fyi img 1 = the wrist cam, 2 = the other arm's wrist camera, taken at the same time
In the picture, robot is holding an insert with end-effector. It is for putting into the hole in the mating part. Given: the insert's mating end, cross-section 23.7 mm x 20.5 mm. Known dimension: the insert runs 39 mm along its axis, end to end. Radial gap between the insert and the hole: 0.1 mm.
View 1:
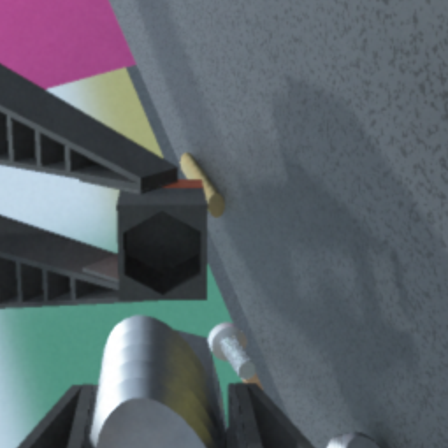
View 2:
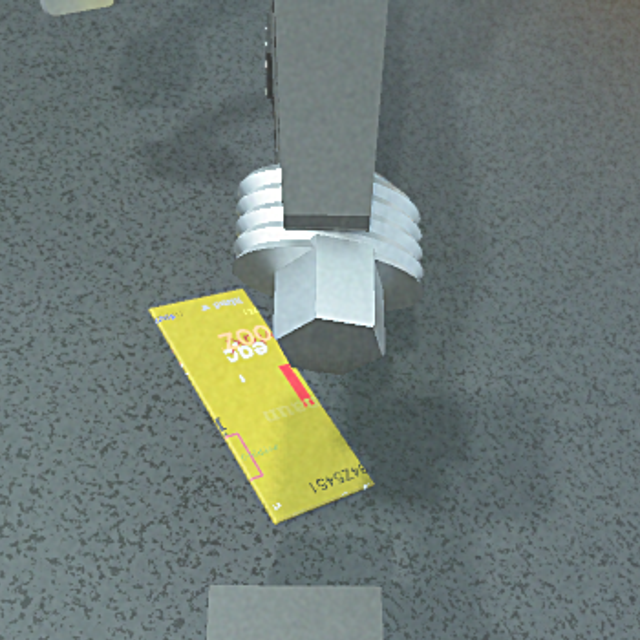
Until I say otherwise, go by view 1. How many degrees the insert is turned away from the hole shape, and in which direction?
14.0° counterclockwise
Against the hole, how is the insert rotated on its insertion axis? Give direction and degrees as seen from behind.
Anticlockwise 14.0°
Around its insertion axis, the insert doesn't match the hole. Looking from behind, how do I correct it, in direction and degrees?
Clockwise by 14.0°
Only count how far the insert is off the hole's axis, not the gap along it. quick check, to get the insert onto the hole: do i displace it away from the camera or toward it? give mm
toward the camera, 6.9 mm
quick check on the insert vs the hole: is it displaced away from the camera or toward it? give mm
away from the camera, 6.9 mm
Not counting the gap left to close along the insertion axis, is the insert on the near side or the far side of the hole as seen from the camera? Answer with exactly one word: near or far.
far
